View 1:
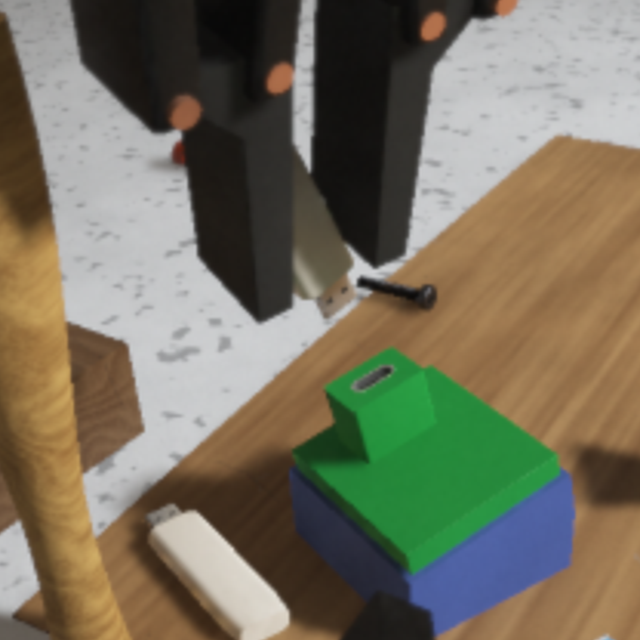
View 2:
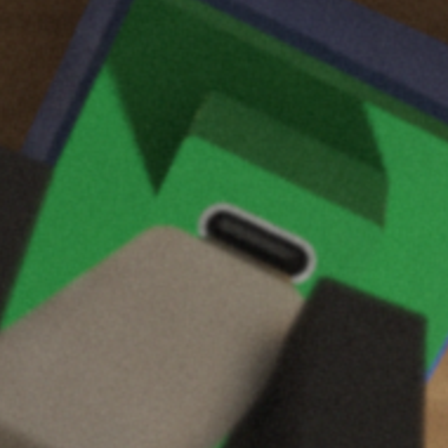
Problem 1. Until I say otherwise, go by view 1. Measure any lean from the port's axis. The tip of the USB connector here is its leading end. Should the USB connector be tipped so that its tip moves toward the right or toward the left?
Its tip should move toward the left.

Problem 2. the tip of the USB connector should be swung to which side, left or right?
left

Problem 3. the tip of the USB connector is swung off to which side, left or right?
right

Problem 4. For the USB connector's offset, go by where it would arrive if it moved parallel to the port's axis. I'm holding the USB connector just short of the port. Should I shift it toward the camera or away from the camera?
I should shift it toward the camera.

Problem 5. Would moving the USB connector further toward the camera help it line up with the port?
Yes

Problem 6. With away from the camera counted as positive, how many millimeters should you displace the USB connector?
-2.8 mm

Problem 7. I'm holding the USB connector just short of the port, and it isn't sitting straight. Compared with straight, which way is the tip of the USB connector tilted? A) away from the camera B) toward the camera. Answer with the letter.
A

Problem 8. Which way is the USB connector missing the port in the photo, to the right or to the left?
It's missing it to the left.

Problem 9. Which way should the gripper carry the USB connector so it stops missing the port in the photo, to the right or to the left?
It should carry it to the right.

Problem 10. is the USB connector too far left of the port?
yes
